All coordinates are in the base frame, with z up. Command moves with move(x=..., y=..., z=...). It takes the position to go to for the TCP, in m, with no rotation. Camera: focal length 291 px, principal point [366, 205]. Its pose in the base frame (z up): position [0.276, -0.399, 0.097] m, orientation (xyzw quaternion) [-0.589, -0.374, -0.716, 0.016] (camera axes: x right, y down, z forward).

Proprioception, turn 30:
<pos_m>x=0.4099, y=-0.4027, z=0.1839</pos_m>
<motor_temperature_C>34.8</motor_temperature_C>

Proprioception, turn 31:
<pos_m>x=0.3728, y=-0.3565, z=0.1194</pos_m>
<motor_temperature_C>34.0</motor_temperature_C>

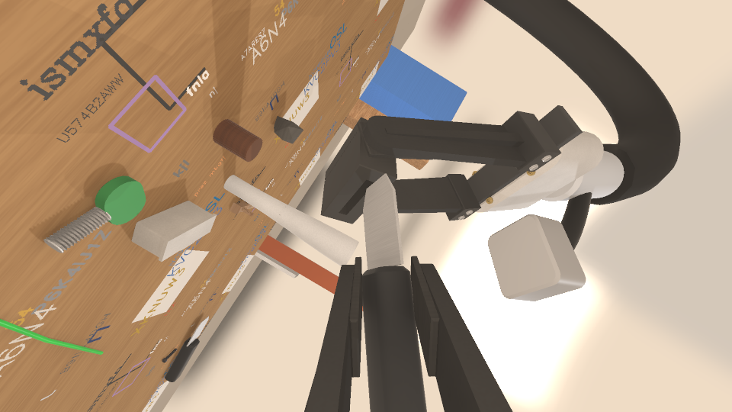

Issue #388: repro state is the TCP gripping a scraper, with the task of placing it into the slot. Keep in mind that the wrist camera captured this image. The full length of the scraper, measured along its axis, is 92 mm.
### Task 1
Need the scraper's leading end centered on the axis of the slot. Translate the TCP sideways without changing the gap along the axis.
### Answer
move(x=0.3891, y=-0.3594, z=0.1166)

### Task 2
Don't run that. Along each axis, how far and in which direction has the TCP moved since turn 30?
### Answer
x=-0.0371, y=0.0462, z=-0.0645
